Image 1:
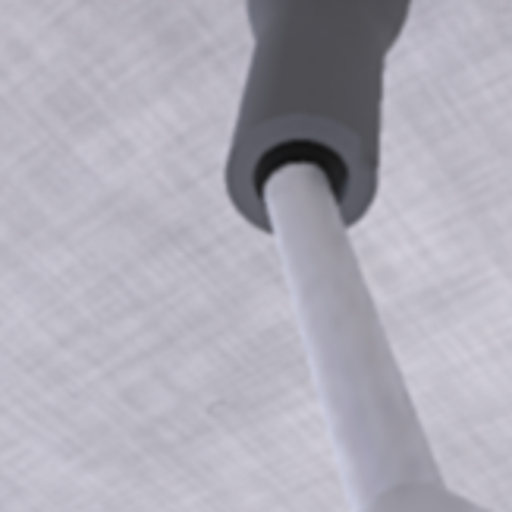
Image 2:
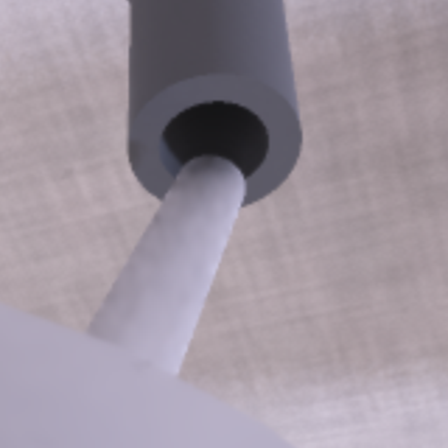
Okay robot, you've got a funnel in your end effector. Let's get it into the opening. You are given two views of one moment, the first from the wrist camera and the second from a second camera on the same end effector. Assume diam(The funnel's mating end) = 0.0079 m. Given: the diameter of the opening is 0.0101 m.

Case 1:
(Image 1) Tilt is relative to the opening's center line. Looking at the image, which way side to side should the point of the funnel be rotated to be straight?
Right

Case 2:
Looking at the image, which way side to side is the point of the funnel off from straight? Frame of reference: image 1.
Left

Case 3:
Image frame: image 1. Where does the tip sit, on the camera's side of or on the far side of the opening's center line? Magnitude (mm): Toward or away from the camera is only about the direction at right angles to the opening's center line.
Camera's side, 2 mm

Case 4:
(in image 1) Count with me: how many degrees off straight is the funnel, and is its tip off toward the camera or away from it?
5.4 degrees, toward the camera.

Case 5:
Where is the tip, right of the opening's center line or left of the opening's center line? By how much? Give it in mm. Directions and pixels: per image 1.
0 mm
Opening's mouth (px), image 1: (301, 179)
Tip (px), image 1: (295, 187)
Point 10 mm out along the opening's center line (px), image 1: (293, 239)
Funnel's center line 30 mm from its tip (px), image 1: (373, 428)
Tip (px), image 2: (210, 186)
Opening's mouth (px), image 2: (213, 146)
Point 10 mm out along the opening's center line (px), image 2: (217, 211)
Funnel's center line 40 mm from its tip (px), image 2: (97, 422)
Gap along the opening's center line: 4 mm
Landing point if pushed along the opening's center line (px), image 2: (209, 161)
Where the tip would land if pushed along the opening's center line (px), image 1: (298, 165)

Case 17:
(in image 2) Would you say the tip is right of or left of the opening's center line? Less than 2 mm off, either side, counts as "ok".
ok

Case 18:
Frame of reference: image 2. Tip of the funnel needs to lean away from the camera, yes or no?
No

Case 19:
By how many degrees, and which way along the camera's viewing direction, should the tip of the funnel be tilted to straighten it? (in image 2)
13.1° toward the camera
